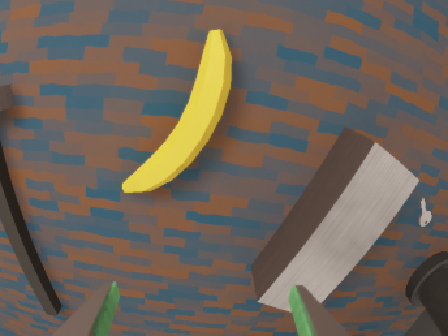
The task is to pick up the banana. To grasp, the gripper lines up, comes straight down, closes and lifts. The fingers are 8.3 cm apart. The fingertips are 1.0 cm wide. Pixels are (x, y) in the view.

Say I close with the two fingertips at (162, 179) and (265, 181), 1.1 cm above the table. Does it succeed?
No
